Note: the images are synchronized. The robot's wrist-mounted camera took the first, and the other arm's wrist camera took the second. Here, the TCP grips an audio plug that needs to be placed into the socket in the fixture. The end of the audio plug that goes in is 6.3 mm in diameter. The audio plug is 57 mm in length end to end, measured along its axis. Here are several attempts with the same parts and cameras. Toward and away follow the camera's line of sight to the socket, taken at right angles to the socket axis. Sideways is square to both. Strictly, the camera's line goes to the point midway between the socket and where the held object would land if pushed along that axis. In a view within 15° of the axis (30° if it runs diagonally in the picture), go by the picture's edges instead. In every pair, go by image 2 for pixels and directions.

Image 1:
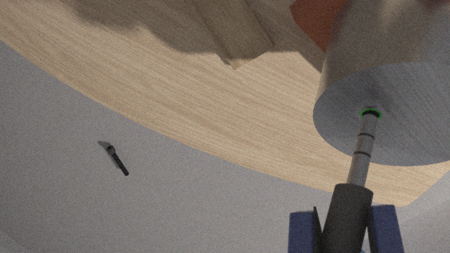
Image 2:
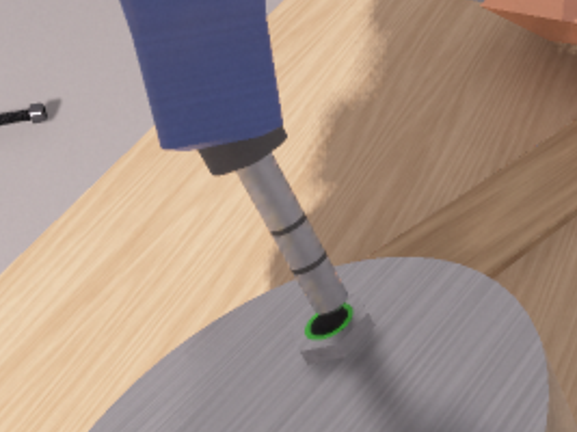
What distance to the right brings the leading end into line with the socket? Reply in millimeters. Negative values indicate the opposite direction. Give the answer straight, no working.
-1.9
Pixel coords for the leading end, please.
(333, 306)
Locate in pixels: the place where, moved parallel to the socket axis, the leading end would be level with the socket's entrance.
(338, 315)
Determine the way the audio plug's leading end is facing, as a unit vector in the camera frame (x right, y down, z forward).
[0.39, 0.86, 0.32]

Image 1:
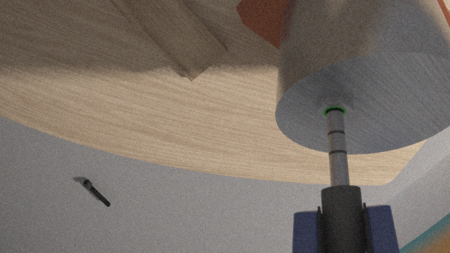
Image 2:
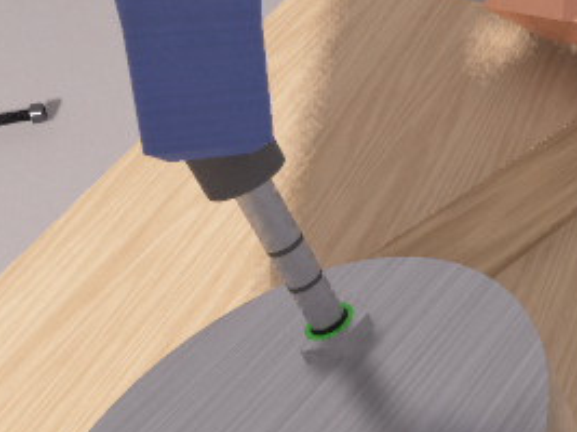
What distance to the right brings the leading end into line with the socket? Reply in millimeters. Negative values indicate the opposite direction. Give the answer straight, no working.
0.0
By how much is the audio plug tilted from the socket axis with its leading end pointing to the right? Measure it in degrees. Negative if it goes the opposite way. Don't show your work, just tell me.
0
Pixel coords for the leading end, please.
(328, 320)
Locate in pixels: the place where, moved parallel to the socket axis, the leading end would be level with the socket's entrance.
(329, 321)
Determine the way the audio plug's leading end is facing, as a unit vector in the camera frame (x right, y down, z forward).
[0.36, 0.83, 0.43]

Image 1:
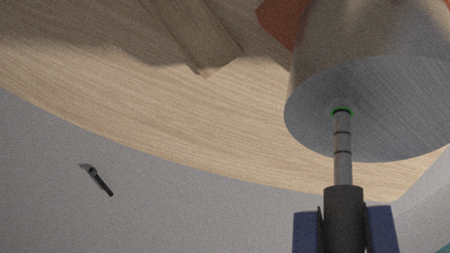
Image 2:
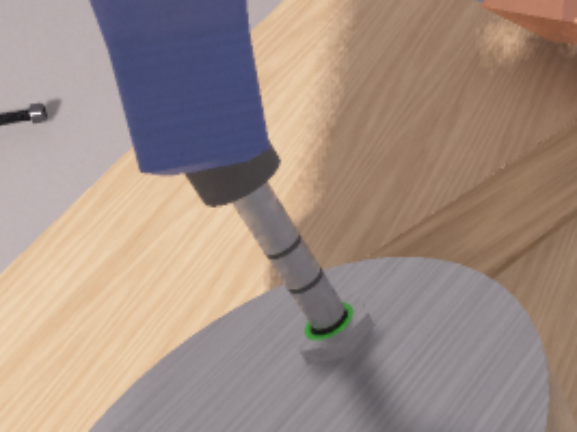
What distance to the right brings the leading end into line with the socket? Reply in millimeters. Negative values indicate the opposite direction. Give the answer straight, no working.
-0.4
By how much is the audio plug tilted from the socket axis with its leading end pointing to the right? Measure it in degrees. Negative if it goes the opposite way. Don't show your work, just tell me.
2
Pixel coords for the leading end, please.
(330, 319)
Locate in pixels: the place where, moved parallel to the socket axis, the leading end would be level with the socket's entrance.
(330, 320)
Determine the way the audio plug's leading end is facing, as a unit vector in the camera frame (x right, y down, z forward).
[0.39, 0.80, 0.45]
